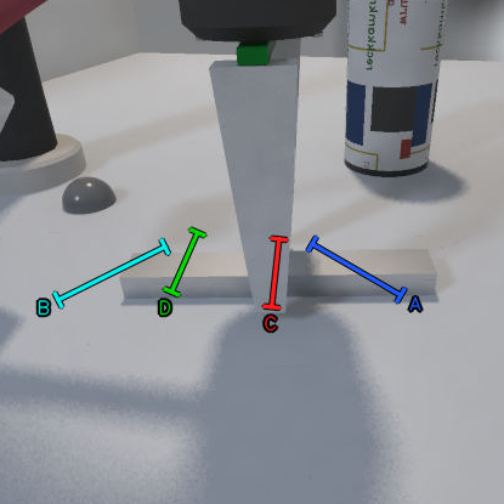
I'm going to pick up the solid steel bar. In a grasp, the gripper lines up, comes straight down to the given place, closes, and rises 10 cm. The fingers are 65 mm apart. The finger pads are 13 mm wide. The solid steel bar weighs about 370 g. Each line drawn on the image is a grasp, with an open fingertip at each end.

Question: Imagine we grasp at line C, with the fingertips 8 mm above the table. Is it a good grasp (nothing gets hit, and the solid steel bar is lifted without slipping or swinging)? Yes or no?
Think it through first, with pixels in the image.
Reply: Open fingertips: (271, 307) and (279, 239)
Way in: clear.
The fingers overlap it by 5 mm from their tips.
Width at the pads: 23 mm
Once gripped, the pads press on it head-on.
Weight: about 370 g
Center of mass: (277, 273), 1 mm horizontally from the middle of where it's gripped
The pads can hold that.
Answer: Yes
